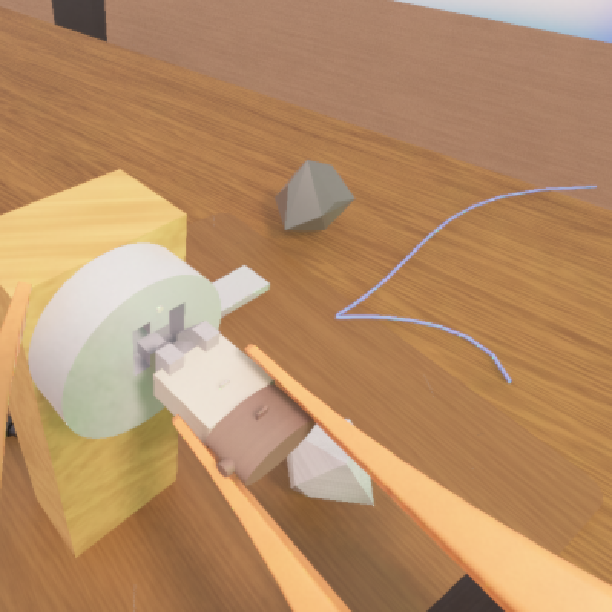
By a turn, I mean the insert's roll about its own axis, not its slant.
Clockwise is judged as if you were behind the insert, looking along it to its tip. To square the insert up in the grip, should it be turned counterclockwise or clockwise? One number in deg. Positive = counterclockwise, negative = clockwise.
29
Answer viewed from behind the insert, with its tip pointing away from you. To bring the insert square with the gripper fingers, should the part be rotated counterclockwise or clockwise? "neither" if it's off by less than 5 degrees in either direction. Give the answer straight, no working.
counterclockwise
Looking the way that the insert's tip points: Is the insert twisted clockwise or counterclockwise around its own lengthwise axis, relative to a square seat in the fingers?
clockwise
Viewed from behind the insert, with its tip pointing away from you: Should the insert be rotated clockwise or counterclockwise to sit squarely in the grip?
counterclockwise
